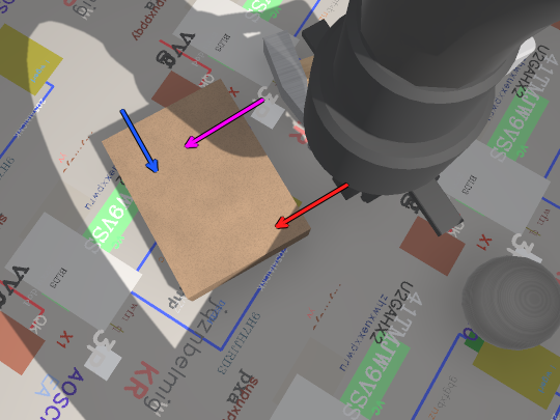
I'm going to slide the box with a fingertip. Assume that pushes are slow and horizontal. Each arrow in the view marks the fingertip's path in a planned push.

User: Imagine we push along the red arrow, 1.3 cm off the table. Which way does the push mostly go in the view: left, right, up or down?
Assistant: left

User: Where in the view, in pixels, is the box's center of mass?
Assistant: [206, 189]

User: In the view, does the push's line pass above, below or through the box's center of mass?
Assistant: Below it

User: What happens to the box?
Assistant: It slides, and turns clockwise by about 15° (seen from above).
